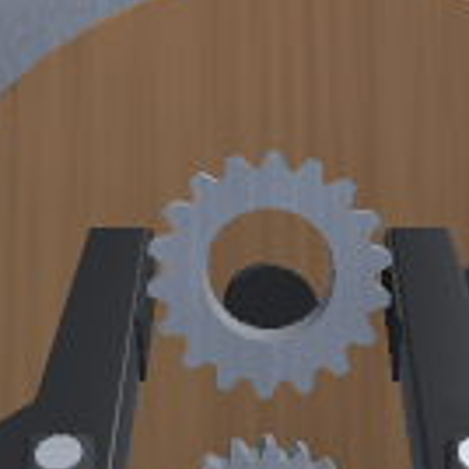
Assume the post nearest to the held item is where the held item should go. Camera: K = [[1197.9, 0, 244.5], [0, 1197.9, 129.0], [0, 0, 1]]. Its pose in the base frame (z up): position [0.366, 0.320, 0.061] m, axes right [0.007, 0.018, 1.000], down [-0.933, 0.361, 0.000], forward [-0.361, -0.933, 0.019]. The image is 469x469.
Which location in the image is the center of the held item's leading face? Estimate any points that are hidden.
(269, 267)
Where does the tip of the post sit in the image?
(271, 314)
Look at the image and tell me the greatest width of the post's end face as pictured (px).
97 px
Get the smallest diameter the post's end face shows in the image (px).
95 px
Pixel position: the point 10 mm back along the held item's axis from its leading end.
(269, 273)
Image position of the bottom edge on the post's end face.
(271, 363)
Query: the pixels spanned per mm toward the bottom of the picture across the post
7.6
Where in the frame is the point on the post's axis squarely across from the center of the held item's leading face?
(272, 316)
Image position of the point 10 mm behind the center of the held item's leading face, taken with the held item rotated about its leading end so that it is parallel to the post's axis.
(272, 268)
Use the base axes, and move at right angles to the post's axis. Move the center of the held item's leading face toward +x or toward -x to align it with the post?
-x
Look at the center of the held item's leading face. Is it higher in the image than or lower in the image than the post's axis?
Higher
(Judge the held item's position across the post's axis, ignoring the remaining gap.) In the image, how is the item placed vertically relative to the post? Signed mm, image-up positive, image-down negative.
+6.3 mm
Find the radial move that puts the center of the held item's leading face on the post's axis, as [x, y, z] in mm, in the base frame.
[-5.7, 2.8, 0.4]
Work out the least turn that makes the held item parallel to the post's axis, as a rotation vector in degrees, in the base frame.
[2, -1, -4]
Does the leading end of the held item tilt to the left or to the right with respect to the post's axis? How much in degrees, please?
Right, 2°
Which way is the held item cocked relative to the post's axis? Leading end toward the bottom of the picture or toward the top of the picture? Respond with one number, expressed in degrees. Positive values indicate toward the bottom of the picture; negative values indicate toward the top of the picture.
-4
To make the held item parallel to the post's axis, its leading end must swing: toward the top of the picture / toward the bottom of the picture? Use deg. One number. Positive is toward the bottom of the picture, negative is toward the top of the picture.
4
